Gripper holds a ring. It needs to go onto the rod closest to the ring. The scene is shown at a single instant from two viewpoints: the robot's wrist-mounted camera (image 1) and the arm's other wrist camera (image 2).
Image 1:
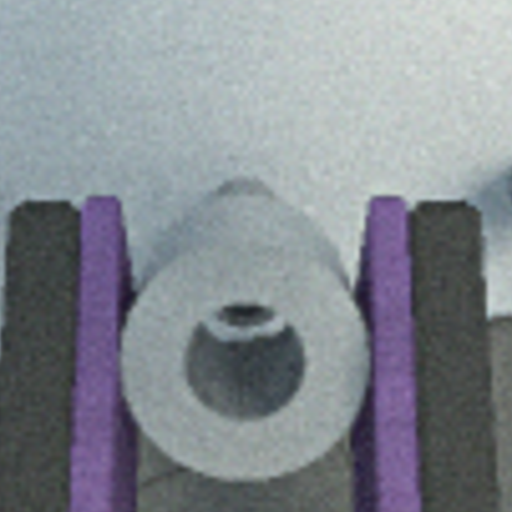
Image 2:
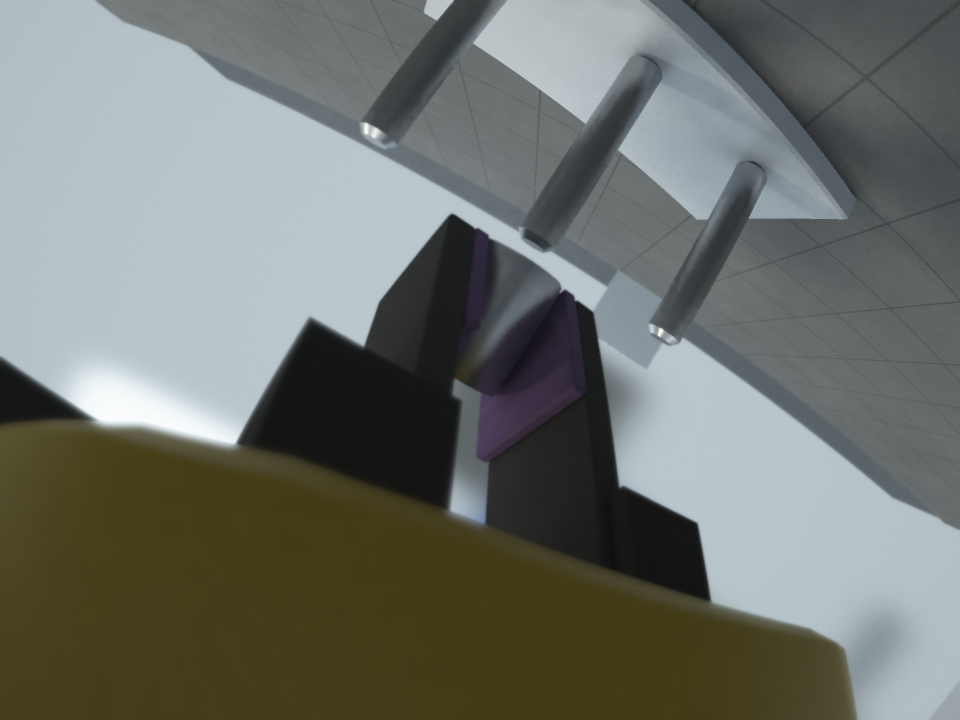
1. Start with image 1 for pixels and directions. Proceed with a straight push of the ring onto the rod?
Yes. It's lined up and straight, so guide it straight on.
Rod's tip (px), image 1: [244, 287]
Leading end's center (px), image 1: [244, 296]
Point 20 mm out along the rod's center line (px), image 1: [245, 351]
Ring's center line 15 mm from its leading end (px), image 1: [244, 344]
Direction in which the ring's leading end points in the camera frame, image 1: [0.00, -0.22, 0.98]
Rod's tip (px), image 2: [532, 245]
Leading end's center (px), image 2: [522, 262]
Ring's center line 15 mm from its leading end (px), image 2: [469, 345]
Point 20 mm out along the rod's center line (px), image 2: [462, 356]
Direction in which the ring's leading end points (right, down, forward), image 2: [0.53, -0.84, -0.07]
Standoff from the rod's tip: 3.1 mm
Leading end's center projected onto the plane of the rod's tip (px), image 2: [532, 245]
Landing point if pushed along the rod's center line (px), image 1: [244, 287]
